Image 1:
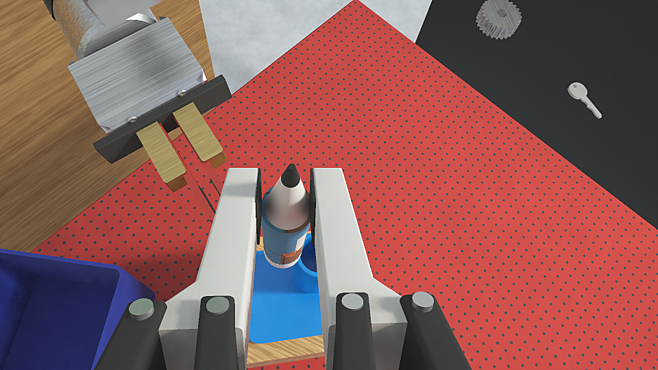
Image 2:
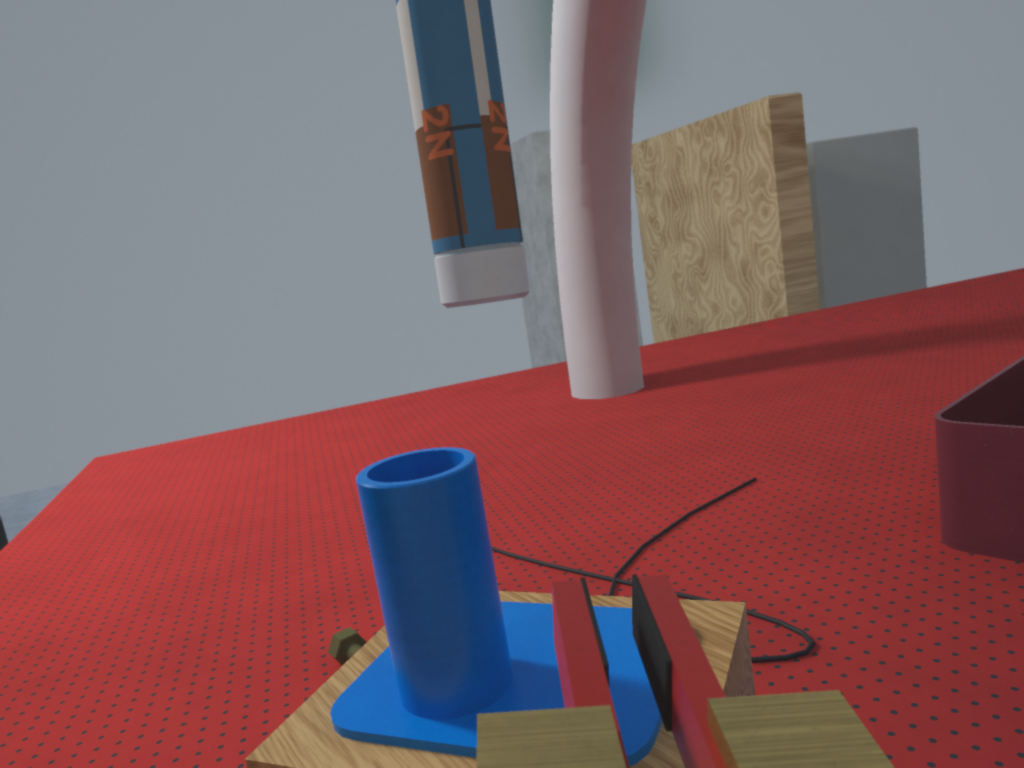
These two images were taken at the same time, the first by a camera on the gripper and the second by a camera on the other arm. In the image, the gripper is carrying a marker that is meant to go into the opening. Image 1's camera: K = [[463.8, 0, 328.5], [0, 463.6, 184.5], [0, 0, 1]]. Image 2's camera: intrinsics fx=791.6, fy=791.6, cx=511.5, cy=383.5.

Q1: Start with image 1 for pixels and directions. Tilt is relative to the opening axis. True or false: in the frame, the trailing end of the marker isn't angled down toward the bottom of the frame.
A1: False
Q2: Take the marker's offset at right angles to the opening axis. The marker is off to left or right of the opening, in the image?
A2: Left
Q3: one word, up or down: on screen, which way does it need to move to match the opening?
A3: up
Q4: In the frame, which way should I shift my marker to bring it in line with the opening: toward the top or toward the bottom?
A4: top
